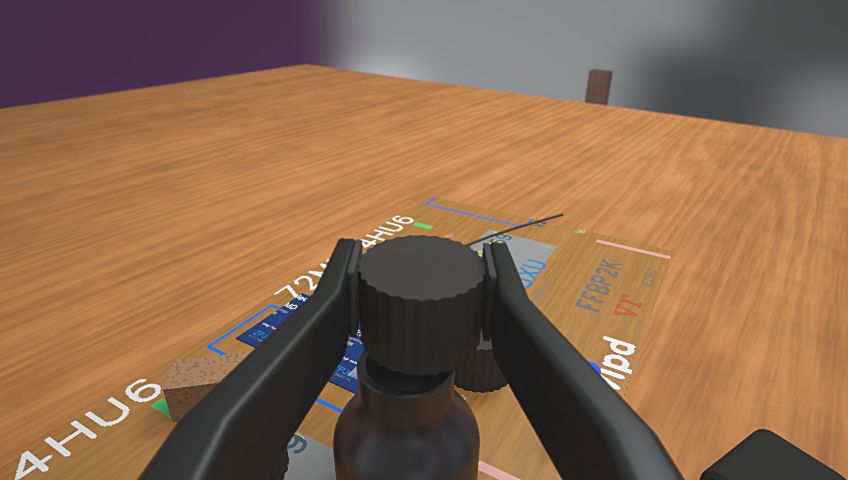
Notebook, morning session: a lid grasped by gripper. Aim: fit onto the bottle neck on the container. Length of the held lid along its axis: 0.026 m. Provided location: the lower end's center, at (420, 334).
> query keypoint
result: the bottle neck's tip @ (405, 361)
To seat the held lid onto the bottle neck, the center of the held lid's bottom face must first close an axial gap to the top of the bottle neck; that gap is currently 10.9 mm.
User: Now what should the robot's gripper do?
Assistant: Move the lid 4.9 mm left. Then slide it straight on.
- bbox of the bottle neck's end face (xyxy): [358, 333, 452, 395]
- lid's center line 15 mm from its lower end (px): (421, 295)
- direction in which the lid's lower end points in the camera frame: [-0.03, 0.89, 0.46]
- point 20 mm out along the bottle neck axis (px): (405, 311)
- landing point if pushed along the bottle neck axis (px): (420, 360)
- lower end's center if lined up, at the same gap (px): (405, 335)
